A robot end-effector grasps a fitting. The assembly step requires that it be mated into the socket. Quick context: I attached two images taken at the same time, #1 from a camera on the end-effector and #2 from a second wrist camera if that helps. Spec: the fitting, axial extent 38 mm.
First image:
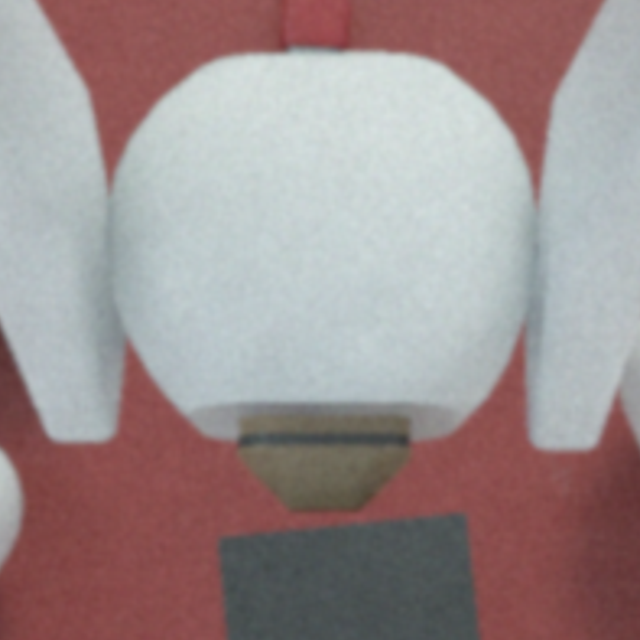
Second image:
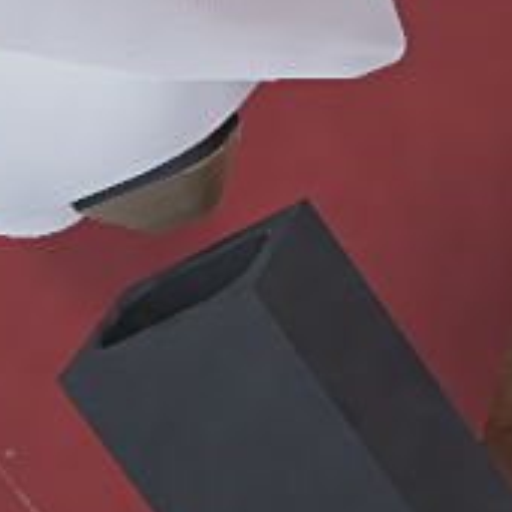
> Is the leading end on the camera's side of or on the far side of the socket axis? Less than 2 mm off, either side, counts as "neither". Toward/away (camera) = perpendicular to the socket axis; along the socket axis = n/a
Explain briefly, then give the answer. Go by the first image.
The first image: leading end at [325, 510], socket at [341, 532]
The second image: leading end at [186, 215], socket at [181, 288]
Let g be the gap along the axis, d the offset away from the first image's camera, and s the offset to the right in the first image
s ≈ -1.2 mm
In the first image it looks 2.1 mm out along the axis: 1.0 g - 0.1 d = 2.1
In the second image it looks 3.9 mm across the axis (right is positive): 0.59 d + 0.8 s = 3.9
Solving: g = 2.9 mm, d = 8.2 mm
So: far side

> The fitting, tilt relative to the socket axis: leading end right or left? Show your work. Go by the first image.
Leading end at [325, 510]
30 mm back along its center line: [325, 185]
If it were straight, that would be at [292, 186]
The difference has a component of 32.9 px right
At about 10.86 px/mm, that's 32.9 / 10.86 = 3.0 mm
Its back end leans asin(3.0 / 30) = 6° that way, so its leading end points left
So: left

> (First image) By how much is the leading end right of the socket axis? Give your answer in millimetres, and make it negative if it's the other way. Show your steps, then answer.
Leading end at [325, 510], socket at [341, 532]
Gap along the axis ≈ 3.0 mm
Pushed straight in, it lands at [328, 543]
Its miss has a component of 13.9 px left
Scale that way ≈ 11.43 px/mm
Offset = 13.9 / 11.43 = 1.2 mm
So: -1.2
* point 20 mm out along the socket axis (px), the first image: [318, 301]
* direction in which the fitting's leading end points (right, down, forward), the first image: [0.00, 1.00, -0.10]
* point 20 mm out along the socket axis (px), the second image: [34, 85]
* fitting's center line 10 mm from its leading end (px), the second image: [126, 115]
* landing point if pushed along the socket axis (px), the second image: [206, 242]
